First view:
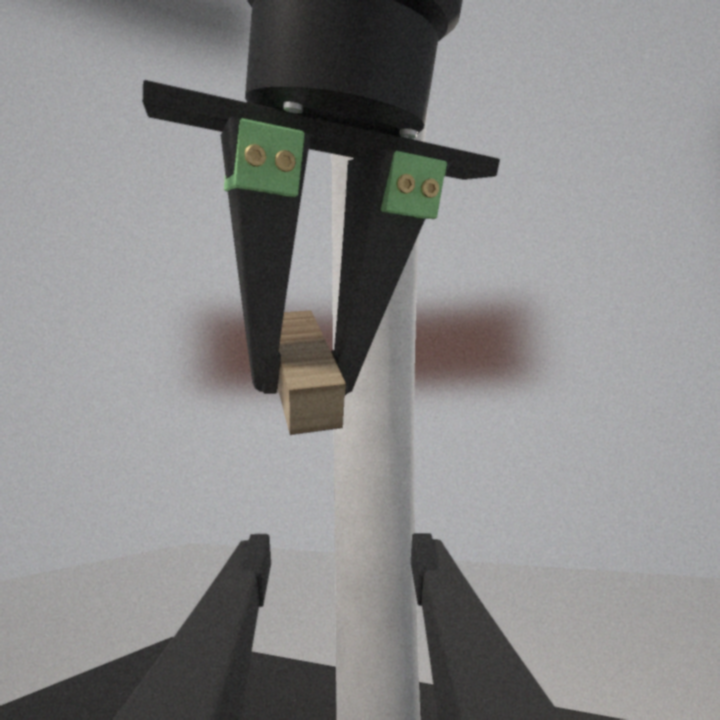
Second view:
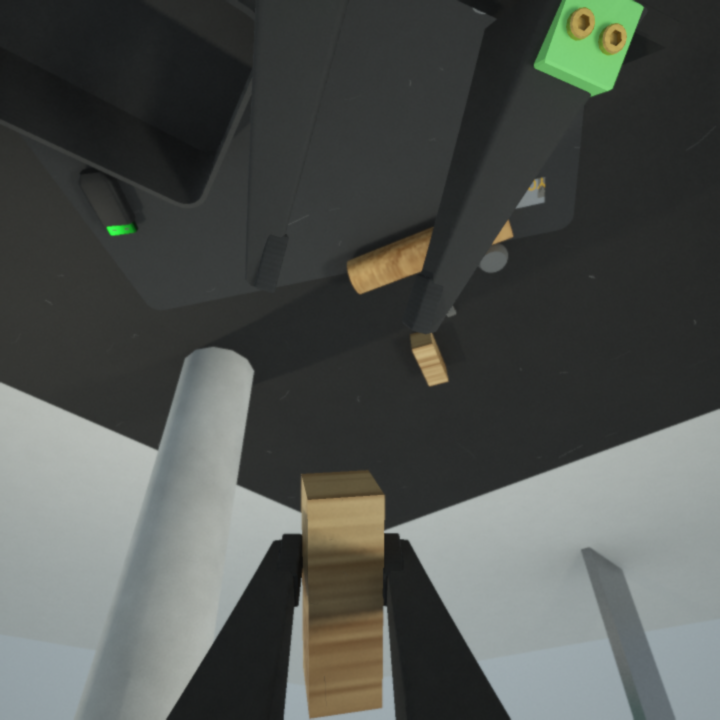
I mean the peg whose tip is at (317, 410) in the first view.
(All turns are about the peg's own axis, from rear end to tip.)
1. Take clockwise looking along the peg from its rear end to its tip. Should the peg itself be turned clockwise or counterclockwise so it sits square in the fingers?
Counterclockwise
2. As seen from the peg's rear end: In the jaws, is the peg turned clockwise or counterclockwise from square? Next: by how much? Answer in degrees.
Clockwise, 9.6°
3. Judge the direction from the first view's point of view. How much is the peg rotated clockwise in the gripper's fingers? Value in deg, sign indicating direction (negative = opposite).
-9.6
